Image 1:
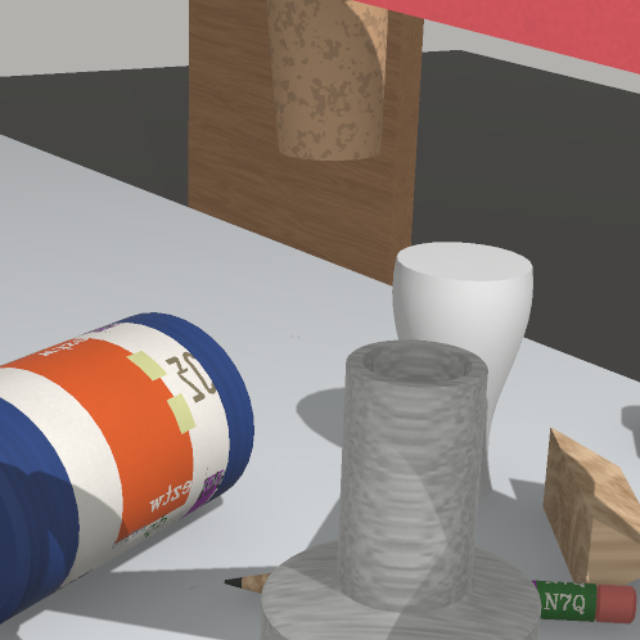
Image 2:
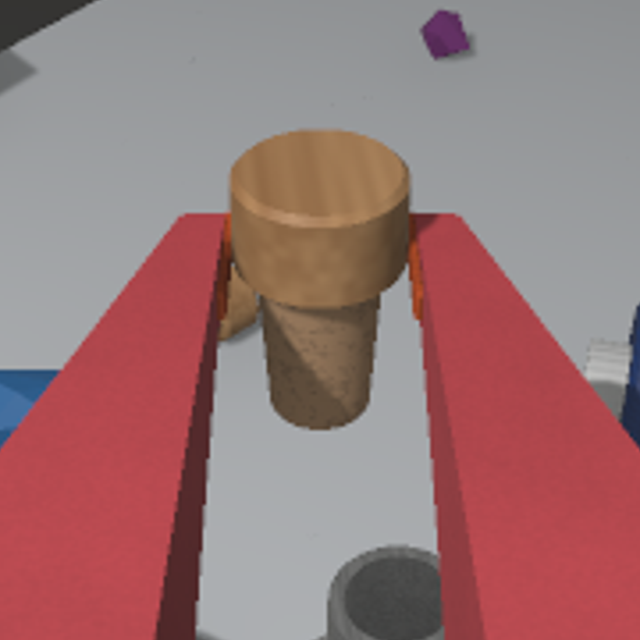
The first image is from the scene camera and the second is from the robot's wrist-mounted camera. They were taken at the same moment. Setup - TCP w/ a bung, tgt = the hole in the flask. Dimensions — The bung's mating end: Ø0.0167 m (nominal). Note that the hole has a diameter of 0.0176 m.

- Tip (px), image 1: [330, 150]
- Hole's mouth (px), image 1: [417, 362]
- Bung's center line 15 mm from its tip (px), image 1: [328, 44]
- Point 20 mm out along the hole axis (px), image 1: [425, 242]
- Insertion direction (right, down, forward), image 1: [-0.10, 0.93, 0.35]
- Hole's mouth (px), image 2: [399, 599]
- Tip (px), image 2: [319, 396]
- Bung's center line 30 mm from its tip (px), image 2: [319, 228]
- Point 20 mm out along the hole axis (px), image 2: [405, 524]
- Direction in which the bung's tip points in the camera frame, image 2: [0.00, 0.91, 0.42]
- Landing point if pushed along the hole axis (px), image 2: [319, 541]
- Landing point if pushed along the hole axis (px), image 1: [321, 379]

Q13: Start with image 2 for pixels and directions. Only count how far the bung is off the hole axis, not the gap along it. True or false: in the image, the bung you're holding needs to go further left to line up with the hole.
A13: False

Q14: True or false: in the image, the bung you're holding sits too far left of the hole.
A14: True

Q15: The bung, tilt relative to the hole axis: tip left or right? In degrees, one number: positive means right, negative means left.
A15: 0

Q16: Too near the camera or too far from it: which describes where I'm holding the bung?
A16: Too far from it.

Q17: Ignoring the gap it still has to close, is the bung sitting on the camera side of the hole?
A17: No

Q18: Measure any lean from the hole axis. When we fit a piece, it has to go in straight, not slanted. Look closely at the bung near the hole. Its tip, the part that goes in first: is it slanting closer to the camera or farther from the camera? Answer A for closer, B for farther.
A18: A

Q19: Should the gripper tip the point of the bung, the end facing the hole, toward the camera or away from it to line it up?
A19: Away from it

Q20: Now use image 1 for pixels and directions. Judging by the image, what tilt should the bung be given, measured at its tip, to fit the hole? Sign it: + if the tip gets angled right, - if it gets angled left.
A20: -3°

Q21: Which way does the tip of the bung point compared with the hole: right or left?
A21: Right

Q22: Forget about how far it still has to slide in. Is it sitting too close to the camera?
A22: Yes
